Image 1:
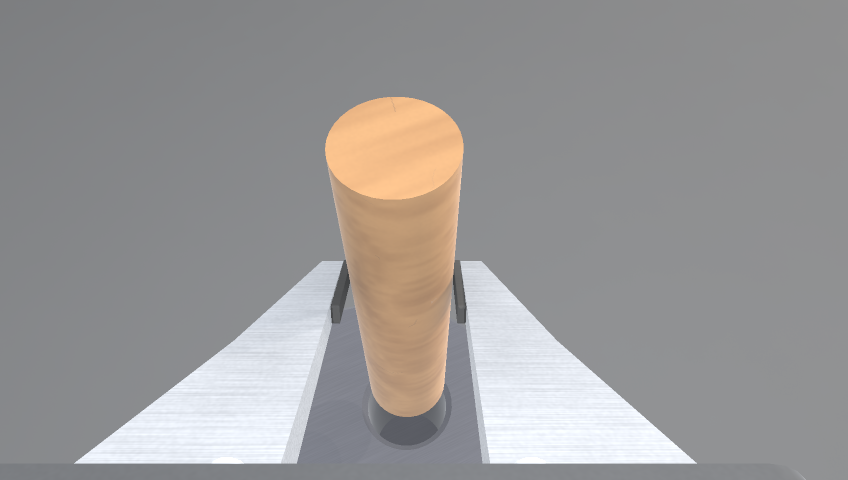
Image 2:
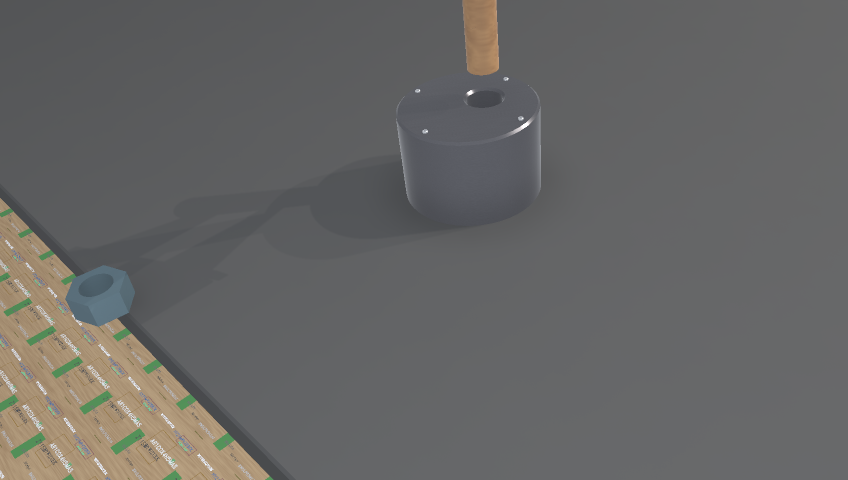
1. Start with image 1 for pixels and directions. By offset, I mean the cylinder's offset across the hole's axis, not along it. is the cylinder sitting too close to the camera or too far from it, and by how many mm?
too close to the camera, 0.8 mm
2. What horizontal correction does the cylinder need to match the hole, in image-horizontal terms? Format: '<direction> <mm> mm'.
left 0.7 mm
